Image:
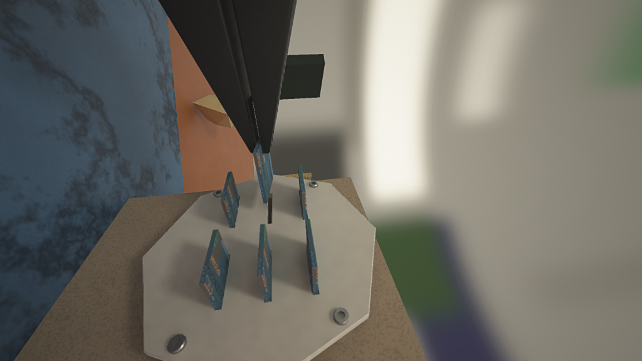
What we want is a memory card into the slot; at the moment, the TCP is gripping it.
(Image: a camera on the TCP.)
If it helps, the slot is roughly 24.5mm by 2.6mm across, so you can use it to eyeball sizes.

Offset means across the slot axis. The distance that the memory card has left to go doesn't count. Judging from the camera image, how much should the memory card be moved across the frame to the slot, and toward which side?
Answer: 1.4 mm toward the left
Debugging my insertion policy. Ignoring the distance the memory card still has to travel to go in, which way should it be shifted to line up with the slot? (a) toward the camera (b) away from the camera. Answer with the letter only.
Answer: a
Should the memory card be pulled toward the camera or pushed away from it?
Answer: pulled
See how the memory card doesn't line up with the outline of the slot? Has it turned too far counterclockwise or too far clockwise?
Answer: clockwise
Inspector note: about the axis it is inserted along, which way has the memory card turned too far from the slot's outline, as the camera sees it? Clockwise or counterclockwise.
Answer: clockwise
